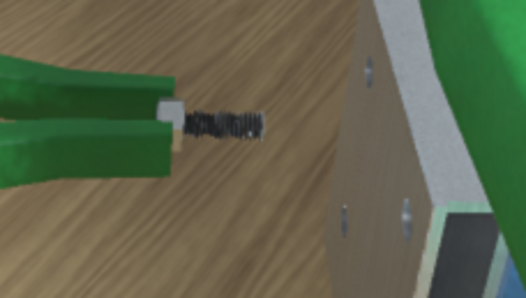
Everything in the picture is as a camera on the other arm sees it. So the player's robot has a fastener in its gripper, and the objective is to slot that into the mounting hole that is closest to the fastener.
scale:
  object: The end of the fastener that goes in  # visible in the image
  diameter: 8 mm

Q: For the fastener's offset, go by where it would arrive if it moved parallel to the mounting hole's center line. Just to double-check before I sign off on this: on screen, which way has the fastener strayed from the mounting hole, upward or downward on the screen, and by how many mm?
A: Downward, 14.3 mm
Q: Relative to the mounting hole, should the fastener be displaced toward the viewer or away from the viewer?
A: Toward the viewer
